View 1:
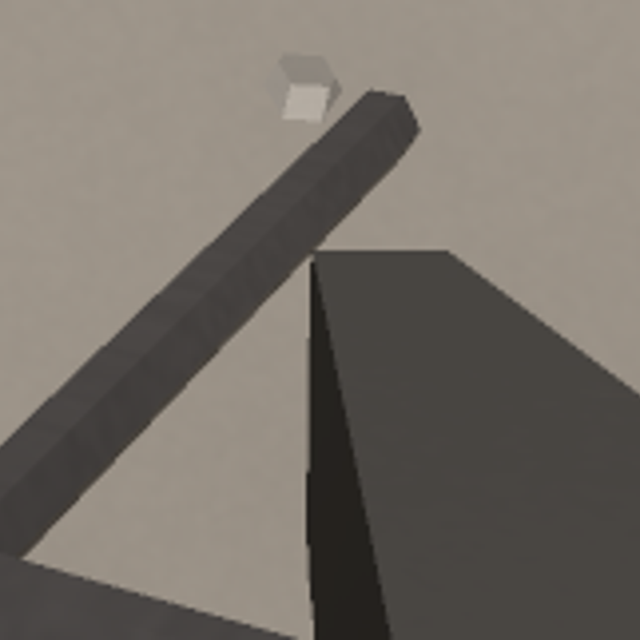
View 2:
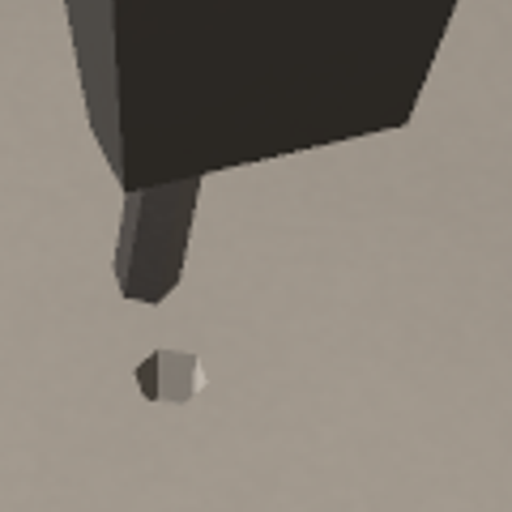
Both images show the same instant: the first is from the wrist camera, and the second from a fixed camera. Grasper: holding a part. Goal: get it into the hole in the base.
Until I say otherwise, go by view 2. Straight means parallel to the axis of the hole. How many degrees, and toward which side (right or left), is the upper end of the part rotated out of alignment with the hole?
4.3° to the right
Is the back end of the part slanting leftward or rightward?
It slants rightward.
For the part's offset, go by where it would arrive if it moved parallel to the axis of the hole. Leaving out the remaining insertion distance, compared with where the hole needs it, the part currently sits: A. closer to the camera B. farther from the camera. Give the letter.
B
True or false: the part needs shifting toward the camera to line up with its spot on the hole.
True
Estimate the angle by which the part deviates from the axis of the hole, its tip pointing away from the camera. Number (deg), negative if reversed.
+16.5
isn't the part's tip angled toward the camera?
no
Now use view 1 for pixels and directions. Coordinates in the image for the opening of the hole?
(302, 87)
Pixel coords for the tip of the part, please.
(387, 121)
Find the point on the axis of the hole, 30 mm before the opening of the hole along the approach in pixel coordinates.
(216, 459)
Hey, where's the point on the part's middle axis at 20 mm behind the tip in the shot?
(188, 323)
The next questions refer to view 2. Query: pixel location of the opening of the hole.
(170, 376)
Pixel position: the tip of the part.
(146, 276)
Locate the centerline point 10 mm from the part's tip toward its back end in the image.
(163, 187)
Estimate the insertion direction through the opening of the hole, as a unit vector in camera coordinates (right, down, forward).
[-0.01, 0.62, 0.79]
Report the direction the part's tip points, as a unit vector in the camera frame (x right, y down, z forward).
[-0.08, 0.37, 0.93]
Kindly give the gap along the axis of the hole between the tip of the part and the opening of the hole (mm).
3
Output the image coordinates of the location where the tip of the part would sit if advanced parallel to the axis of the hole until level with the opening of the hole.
(145, 313)
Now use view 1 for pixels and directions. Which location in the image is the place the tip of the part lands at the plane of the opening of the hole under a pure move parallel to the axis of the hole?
(391, 95)
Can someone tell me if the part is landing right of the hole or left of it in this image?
It's landing right of it.
